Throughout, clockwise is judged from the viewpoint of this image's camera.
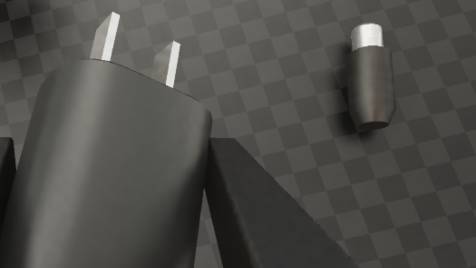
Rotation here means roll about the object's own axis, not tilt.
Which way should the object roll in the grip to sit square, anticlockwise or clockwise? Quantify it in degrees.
anticlockwise, 28 degrees
